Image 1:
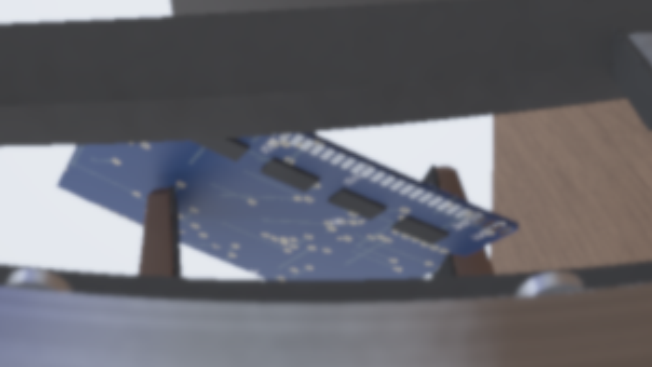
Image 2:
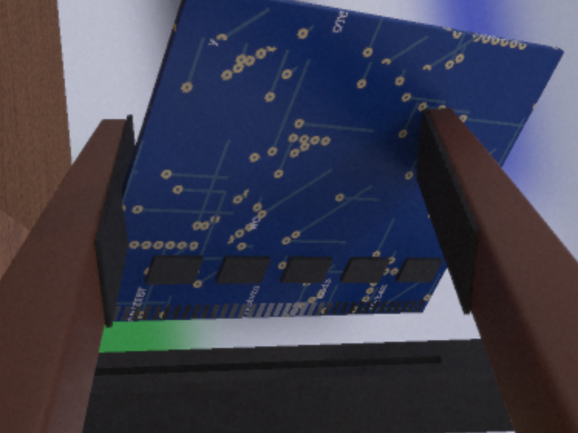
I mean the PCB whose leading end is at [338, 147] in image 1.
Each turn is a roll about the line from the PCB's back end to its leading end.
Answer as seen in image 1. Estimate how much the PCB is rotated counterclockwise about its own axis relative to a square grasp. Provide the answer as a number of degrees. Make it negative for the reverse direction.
-22
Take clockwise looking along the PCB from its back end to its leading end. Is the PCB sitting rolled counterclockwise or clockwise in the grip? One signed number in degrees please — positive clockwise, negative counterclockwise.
-22
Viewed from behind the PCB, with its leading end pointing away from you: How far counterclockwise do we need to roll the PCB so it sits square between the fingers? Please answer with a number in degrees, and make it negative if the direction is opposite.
-22
